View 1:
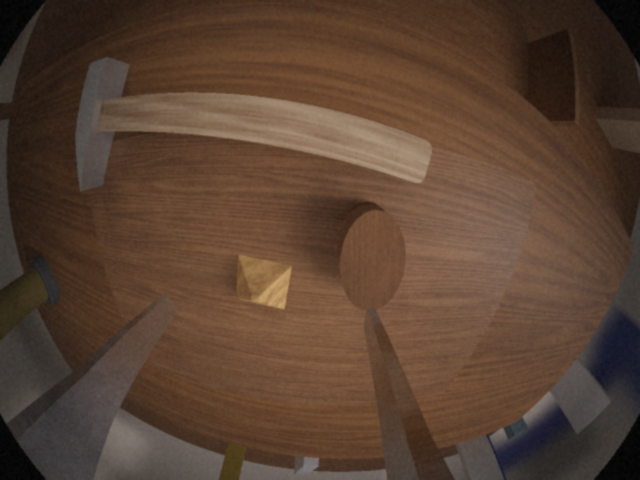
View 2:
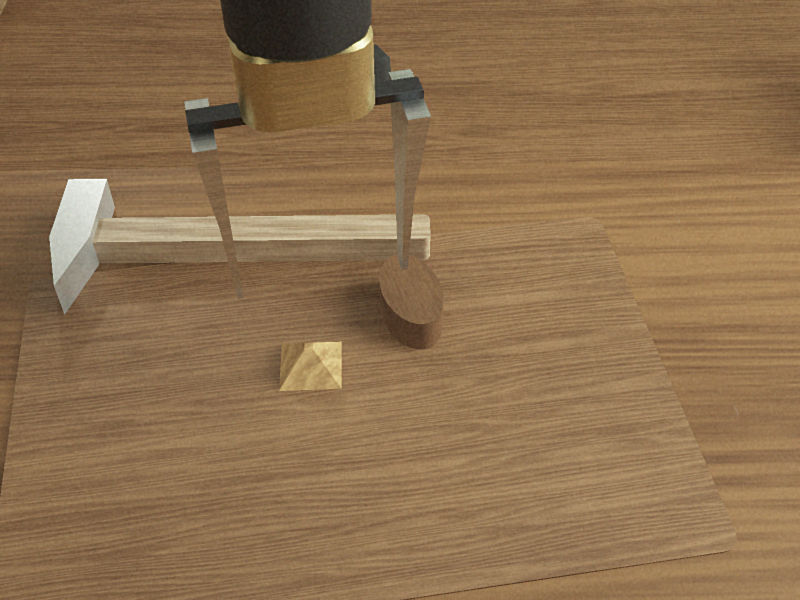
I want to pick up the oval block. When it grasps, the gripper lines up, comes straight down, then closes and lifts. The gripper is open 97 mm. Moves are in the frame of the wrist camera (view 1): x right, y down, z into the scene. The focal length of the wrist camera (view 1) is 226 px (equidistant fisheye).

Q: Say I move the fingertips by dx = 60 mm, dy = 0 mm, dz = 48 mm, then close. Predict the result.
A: It's held firmly, and lifts cleanly.
